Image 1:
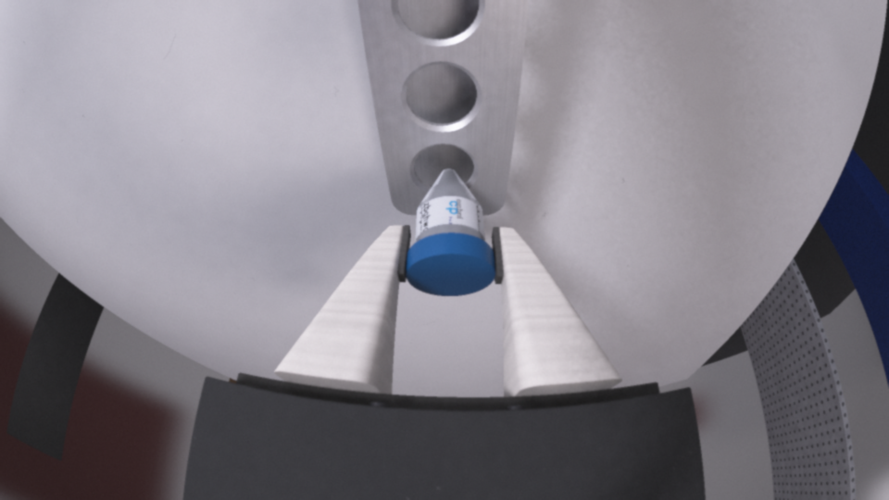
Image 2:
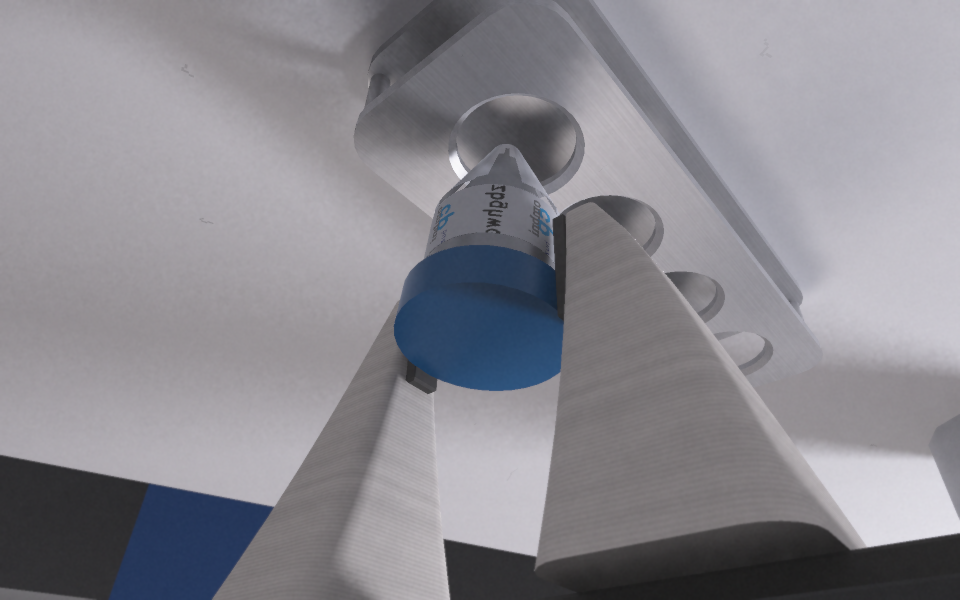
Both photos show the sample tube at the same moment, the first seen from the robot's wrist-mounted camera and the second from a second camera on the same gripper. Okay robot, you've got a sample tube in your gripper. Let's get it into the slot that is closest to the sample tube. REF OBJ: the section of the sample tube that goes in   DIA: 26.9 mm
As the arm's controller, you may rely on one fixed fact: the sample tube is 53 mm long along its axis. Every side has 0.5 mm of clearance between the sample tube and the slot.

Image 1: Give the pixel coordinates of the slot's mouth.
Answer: (443, 171)
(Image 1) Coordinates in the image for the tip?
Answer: (448, 173)
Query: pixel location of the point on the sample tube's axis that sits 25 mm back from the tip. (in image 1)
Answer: (449, 216)
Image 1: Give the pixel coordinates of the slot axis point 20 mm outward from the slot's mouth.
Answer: (442, 202)
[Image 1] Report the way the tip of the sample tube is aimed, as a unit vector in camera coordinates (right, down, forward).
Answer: [-0.01, -0.84, 0.54]
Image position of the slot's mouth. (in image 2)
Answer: (516, 152)
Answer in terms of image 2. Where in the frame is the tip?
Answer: (506, 155)
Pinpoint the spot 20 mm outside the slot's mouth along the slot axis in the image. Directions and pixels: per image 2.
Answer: (516, 213)
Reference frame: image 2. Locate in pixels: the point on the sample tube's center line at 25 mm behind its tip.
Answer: (497, 231)
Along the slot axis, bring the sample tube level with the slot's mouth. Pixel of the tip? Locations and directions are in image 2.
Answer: (506, 154)
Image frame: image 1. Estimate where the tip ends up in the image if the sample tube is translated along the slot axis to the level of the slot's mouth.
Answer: (448, 173)
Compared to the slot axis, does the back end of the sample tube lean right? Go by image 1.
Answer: yes
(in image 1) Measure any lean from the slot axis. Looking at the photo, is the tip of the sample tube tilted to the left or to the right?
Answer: To the left.
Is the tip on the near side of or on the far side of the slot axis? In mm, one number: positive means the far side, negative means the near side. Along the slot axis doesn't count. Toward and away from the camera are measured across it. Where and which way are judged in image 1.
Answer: 0.7
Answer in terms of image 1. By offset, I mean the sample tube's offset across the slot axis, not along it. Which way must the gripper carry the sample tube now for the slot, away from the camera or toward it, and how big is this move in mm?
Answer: Toward the camera, 0.7 mm.
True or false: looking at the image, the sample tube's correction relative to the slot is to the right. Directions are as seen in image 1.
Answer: False
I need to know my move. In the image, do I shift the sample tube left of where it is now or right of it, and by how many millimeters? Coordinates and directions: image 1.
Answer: Left of it, 2.3 mm
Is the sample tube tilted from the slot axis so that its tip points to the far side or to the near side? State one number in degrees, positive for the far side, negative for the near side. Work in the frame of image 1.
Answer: -4
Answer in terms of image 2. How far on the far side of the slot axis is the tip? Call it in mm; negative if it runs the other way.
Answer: 0.7
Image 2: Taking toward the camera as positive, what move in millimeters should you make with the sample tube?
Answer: 0.7 mm
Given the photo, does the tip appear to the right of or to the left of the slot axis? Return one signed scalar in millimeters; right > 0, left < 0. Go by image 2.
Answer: -2.3
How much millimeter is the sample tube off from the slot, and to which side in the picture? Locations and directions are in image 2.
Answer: 2.3 mm to the left
